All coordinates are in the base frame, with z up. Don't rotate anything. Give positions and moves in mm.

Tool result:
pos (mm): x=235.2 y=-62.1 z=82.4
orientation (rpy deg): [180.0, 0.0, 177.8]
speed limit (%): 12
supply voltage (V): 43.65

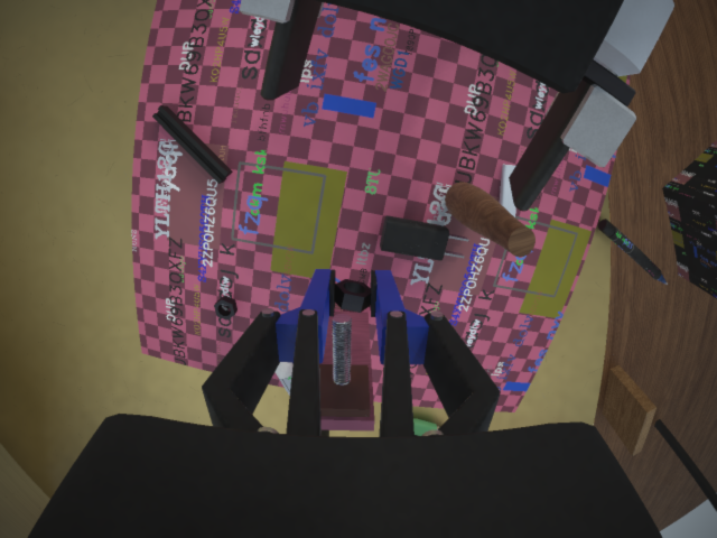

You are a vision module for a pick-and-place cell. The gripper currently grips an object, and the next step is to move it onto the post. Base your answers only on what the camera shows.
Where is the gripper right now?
x=235.2 y=-62.1 z=82.4
